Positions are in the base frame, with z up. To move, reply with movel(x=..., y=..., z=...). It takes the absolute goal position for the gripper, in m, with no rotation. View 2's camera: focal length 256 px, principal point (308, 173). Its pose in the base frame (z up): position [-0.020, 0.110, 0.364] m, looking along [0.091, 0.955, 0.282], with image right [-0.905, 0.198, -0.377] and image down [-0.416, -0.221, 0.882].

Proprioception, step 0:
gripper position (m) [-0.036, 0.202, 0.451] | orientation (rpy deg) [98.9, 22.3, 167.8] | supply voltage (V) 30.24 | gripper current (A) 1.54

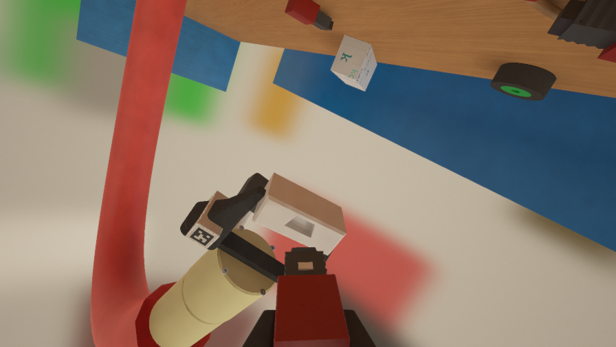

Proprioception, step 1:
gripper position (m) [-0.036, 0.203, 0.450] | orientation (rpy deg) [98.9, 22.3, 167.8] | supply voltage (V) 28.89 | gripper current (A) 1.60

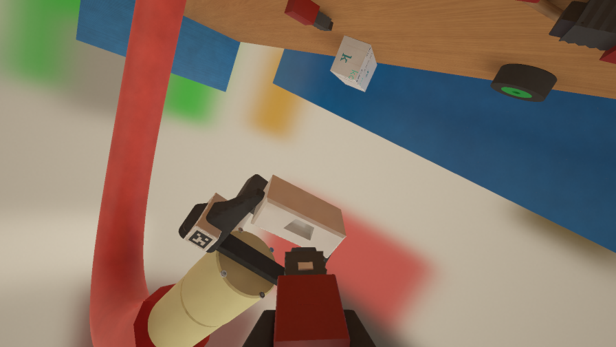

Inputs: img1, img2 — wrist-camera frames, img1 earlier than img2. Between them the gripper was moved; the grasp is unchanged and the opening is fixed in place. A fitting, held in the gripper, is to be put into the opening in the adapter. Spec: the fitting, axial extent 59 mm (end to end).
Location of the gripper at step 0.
[-0.036, 0.202, 0.451]

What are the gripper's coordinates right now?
[-0.036, 0.203, 0.450]

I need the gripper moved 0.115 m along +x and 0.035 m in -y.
movel(x=0.079, y=0.168, z=0.450)
